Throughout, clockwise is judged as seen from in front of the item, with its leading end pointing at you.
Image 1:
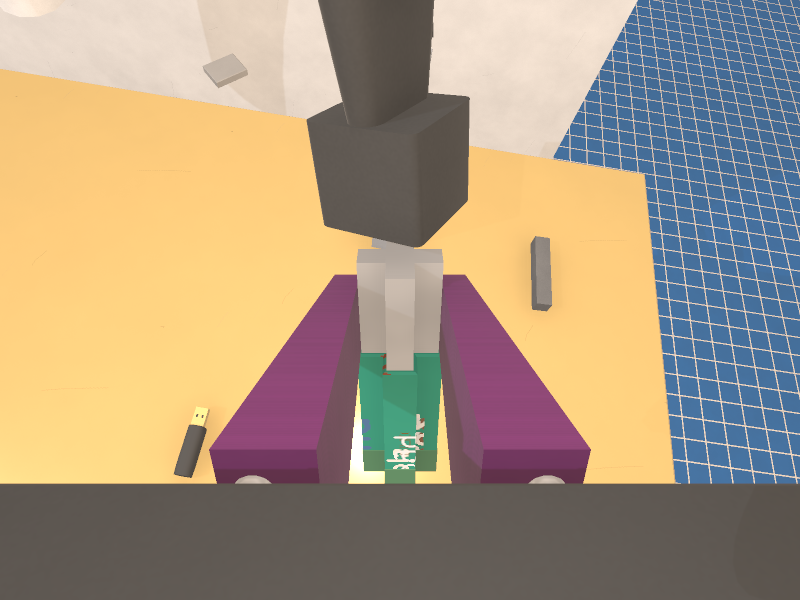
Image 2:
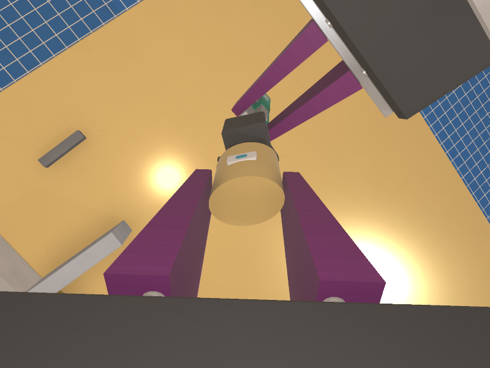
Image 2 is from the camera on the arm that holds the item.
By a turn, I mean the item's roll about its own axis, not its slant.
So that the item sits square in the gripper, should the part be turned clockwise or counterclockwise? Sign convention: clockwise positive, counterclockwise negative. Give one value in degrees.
-13.8
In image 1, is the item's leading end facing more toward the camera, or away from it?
away
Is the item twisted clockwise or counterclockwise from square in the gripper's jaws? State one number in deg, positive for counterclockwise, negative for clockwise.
-13.8
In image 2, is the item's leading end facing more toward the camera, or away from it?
away
